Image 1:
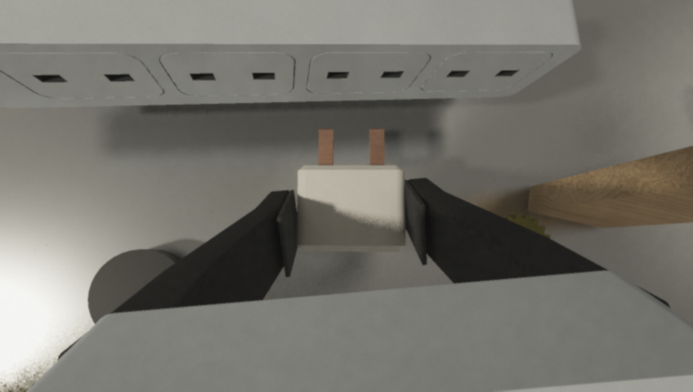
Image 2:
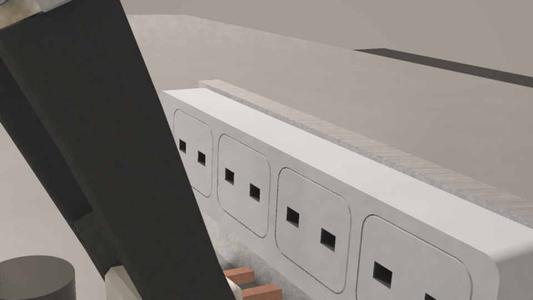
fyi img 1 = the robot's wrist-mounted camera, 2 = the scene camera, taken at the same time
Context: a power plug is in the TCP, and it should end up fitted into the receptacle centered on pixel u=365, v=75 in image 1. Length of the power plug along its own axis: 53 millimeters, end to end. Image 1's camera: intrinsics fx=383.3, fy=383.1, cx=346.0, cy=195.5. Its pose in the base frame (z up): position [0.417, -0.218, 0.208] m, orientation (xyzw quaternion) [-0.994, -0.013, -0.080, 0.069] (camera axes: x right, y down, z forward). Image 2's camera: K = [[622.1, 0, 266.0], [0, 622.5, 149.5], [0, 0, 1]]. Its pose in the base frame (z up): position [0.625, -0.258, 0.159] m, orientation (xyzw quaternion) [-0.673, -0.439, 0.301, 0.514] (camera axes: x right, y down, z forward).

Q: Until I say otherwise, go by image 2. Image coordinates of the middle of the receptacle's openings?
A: [309, 228]

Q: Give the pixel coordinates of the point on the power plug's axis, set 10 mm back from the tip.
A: [239, 287]

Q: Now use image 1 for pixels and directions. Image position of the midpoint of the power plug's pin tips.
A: [351, 129]

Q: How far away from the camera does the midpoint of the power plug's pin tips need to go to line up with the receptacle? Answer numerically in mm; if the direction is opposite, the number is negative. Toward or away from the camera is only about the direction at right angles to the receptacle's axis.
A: -18

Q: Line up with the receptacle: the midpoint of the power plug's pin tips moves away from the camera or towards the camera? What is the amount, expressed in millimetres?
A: 18 mm towards

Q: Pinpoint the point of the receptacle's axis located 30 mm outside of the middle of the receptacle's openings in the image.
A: [372, 148]

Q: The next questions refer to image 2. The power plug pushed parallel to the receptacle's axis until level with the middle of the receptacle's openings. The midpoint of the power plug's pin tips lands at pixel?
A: [300, 272]

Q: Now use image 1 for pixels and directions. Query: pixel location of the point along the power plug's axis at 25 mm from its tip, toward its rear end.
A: [351, 186]

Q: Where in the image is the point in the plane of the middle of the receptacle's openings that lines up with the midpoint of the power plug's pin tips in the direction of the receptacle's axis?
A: [348, 94]

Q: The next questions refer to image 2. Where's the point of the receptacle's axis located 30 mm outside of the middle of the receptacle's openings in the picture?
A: [237, 243]

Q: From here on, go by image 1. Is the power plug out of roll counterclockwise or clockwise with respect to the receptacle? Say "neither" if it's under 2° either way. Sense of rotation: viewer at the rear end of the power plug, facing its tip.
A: Counterclockwise

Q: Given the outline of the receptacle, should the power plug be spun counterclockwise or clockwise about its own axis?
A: Clockwise

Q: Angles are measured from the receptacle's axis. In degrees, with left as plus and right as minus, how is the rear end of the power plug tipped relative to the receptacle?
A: +5°

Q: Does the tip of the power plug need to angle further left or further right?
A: Further left

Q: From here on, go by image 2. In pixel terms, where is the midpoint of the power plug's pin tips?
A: [264, 282]

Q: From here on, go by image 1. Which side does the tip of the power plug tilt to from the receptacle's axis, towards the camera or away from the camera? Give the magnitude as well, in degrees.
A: 1° away
